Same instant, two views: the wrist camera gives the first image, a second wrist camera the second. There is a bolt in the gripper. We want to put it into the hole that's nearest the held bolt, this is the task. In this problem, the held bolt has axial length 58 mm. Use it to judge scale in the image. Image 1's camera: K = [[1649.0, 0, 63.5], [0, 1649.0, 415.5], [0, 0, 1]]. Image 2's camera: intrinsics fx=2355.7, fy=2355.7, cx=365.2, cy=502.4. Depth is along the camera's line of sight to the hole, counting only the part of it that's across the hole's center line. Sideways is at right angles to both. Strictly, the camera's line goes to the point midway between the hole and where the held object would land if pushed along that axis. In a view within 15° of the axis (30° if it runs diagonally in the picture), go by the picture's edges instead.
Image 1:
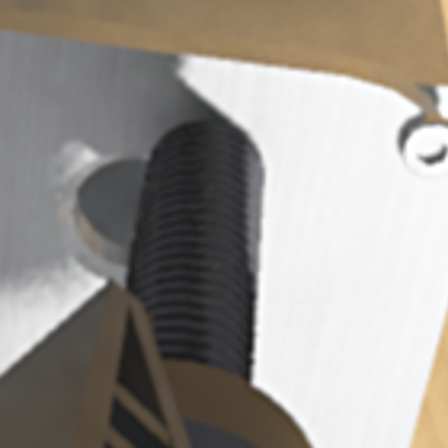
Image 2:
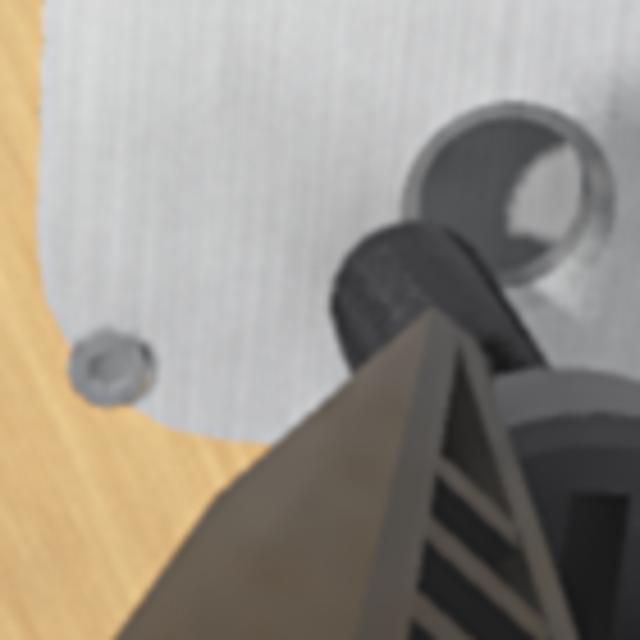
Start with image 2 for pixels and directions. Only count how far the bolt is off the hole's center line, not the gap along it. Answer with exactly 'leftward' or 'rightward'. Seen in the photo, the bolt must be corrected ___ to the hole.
rightward
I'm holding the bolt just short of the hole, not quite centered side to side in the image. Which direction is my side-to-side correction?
Rightward.
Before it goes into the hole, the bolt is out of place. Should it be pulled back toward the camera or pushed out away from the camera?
Pulled back
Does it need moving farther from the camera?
No.
